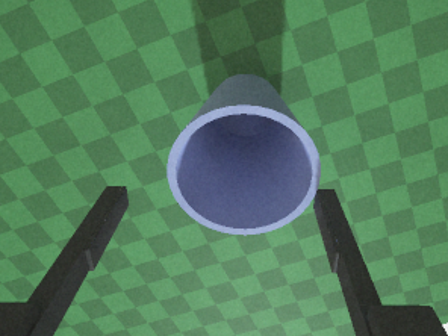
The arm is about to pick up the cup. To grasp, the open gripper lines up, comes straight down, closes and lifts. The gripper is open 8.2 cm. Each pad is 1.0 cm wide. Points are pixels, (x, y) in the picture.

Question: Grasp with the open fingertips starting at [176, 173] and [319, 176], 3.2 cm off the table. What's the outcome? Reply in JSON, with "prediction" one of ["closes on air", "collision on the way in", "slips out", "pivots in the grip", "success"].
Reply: {"prediction": "slips out"}
